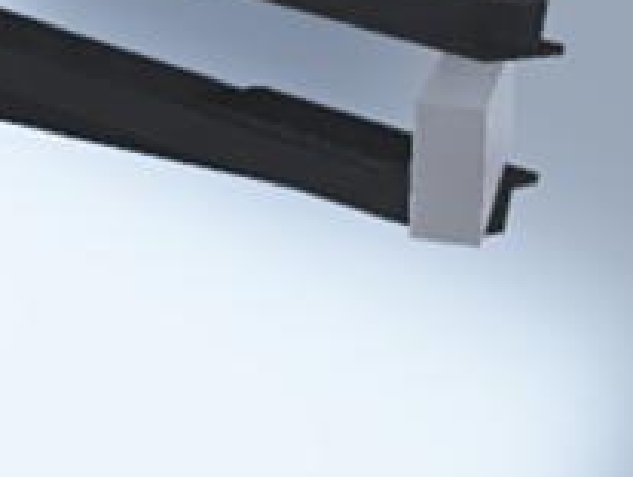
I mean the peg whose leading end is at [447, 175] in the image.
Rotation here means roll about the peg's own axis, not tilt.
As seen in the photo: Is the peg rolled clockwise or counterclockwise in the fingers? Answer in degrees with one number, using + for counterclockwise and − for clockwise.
7
